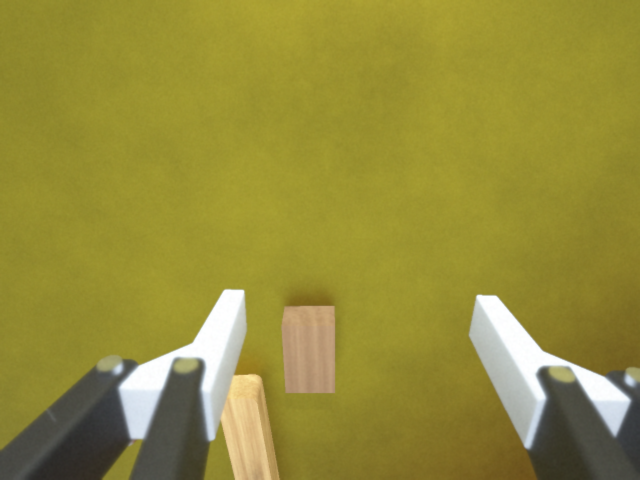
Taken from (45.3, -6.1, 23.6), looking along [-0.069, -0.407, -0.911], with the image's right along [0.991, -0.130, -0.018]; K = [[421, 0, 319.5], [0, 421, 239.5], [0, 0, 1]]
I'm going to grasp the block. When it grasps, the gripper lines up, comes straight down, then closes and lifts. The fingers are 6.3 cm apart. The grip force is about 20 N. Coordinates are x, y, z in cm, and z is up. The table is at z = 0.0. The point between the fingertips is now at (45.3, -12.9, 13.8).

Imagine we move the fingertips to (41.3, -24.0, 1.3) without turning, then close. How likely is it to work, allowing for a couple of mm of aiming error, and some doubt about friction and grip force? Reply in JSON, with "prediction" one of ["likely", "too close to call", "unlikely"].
{"prediction": "likely"}
